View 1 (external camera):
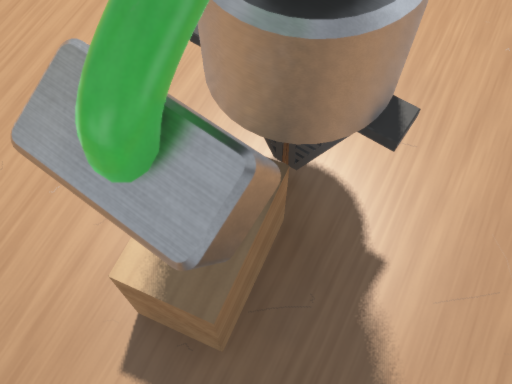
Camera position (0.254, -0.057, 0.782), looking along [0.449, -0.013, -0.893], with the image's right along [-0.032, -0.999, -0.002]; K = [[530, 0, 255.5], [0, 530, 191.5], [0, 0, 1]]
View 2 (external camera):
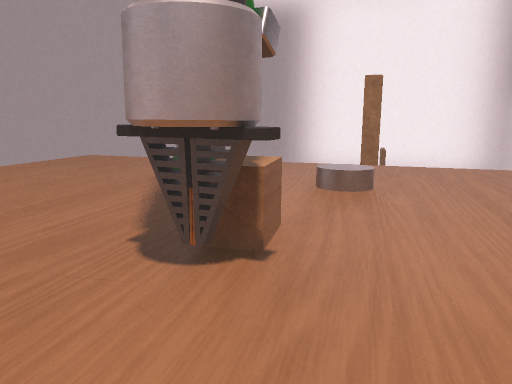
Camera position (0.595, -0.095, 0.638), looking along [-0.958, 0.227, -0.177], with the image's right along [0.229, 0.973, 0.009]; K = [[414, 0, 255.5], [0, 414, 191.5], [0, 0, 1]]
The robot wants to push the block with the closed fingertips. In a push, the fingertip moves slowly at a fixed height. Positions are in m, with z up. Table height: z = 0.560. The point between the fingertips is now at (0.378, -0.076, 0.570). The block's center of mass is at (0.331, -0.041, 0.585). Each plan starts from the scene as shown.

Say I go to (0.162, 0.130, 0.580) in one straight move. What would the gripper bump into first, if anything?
The block

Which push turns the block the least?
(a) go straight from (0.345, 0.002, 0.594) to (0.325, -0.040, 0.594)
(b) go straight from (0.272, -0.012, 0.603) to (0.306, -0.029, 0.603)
(b)
